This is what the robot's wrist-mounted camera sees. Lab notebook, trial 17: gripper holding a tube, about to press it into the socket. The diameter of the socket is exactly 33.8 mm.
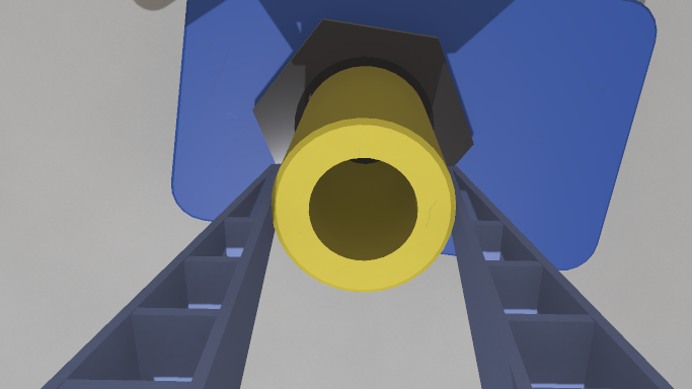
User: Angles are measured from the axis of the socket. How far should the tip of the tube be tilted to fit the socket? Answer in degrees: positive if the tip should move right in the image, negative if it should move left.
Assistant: -2°
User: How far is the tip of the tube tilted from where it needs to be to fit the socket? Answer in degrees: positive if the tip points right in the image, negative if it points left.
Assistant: +2°
